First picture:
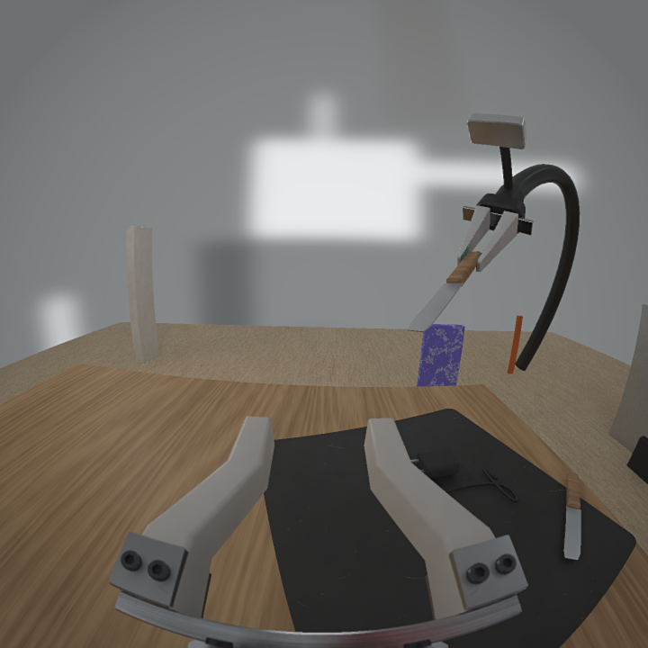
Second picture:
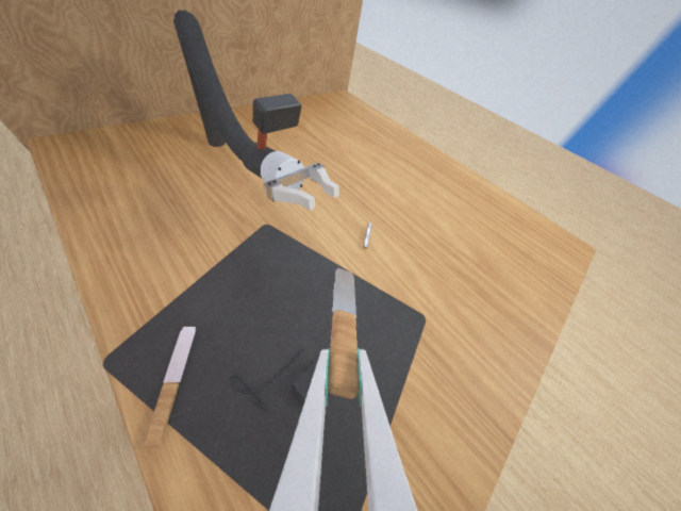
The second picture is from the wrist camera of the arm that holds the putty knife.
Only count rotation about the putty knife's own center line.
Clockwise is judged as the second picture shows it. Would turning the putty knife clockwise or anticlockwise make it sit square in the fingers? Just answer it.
Anticlockwise
